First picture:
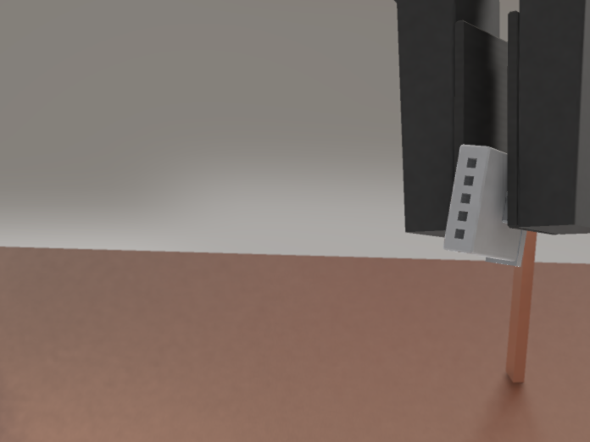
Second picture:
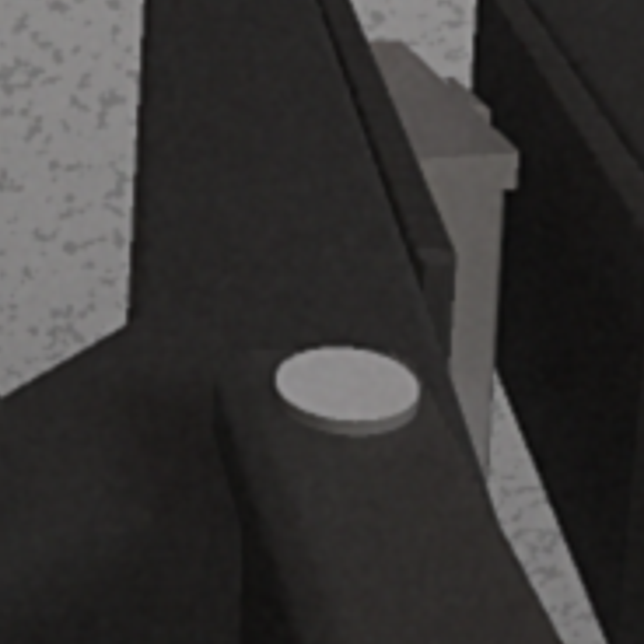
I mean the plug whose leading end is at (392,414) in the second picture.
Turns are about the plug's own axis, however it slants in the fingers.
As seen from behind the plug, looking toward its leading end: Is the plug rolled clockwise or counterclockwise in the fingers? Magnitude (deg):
counterclockwise, 9°

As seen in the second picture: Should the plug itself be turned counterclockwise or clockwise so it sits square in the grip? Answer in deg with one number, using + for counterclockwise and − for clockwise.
-9

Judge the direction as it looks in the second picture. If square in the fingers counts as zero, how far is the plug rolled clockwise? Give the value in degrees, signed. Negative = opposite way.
-9

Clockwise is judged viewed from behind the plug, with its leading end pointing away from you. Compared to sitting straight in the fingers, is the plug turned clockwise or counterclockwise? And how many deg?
counterclockwise, 9°
